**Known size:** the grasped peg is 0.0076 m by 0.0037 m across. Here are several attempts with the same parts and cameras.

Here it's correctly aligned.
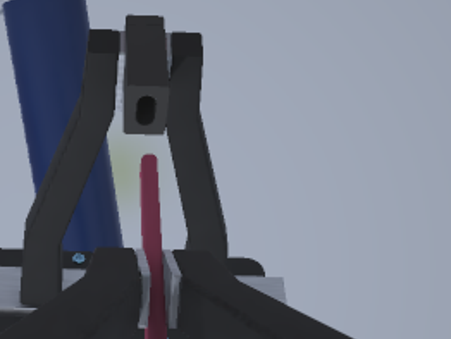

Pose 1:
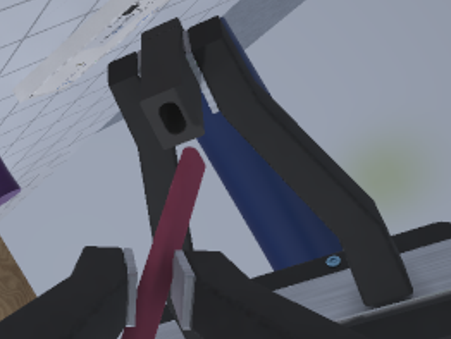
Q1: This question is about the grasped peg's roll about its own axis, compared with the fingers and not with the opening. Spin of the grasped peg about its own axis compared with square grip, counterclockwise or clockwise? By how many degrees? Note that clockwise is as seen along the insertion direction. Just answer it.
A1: counterclockwise, 32°

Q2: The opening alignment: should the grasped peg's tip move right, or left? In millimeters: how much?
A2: left, 4.3 mm

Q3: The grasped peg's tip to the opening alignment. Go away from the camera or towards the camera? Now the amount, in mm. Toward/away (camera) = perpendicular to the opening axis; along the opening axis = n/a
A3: towards, 5.0 mm

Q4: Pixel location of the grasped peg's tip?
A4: (194, 159)

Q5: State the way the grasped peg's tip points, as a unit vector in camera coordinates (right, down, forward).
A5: [0.30, -0.77, 0.56]

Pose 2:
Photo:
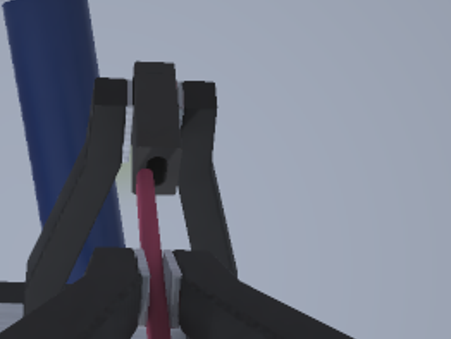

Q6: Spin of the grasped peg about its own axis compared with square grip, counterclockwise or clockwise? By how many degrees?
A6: 0°

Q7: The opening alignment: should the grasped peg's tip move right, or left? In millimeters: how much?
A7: right, 2.9 mm

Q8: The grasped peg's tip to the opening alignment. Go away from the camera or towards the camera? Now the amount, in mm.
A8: towards, 1.7 mm

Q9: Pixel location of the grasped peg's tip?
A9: (144, 182)

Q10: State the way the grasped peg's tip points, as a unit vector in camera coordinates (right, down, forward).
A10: [0.02, -0.61, 0.79]

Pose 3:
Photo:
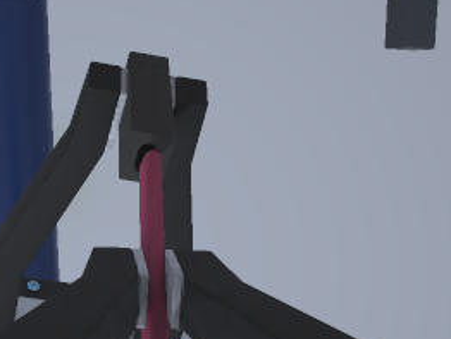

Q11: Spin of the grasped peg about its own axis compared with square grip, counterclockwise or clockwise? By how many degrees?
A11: clockwise, 13°

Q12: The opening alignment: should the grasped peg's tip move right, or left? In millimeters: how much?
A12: left, 0.7 mm

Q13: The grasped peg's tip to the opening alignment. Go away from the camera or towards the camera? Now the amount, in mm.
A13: away, 2.3 mm

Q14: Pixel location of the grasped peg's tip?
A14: (149, 163)

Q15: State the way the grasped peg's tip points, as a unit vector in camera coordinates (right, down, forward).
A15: [0.04, -0.75, 0.66]

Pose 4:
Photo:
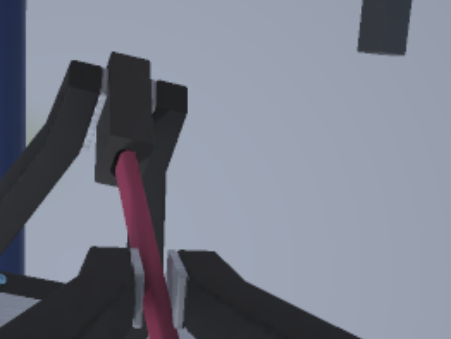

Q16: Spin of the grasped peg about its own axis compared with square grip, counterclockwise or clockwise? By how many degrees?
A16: clockwise, 13°

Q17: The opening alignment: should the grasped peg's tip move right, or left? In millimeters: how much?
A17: left, 0.4 mm

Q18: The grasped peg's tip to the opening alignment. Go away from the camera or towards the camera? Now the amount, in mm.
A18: away, 1.4 mm

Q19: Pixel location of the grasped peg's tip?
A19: (125, 163)

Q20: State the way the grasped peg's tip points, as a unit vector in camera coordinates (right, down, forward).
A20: [-0.10, -0.74, 0.66]

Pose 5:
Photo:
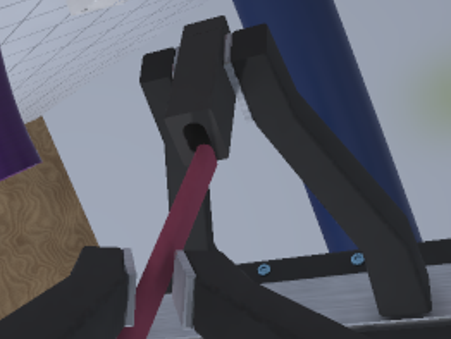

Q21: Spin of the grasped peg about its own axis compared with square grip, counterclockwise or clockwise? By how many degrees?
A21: counterclockwise, 22°

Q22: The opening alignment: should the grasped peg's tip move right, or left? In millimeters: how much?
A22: left, 2.9 mm

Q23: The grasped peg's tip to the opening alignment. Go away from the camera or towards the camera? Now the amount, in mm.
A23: towards, 4.1 mm

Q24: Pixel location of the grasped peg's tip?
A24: (207, 156)

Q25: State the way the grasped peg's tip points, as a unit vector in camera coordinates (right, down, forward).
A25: [0.38, -0.78, 0.50]

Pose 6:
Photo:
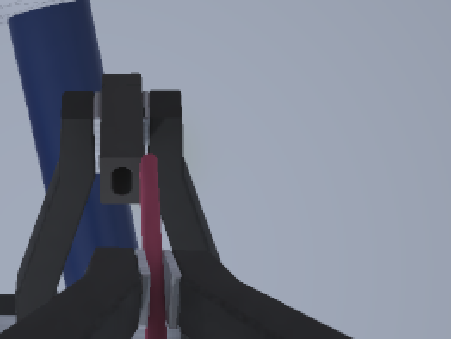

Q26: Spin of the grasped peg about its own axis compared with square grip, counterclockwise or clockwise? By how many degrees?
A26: 0°

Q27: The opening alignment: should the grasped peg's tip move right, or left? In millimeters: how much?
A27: left, 6.3 mm

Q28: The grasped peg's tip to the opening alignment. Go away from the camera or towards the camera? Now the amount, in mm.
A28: away, 6.0 mm

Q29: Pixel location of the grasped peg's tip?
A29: (148, 166)

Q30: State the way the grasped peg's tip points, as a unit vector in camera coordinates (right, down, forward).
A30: [0.04, -0.72, 0.69]

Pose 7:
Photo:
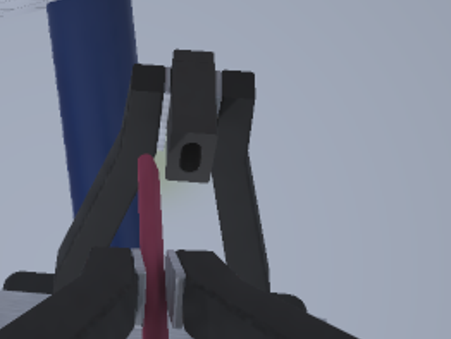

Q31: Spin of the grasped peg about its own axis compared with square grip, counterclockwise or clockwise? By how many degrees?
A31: counterclockwise, 23°

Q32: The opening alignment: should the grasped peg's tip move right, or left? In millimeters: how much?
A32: right, 9.7 mm

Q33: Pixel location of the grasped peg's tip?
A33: (148, 166)

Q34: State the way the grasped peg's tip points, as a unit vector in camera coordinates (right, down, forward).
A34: [0.04, -0.72, 0.69]
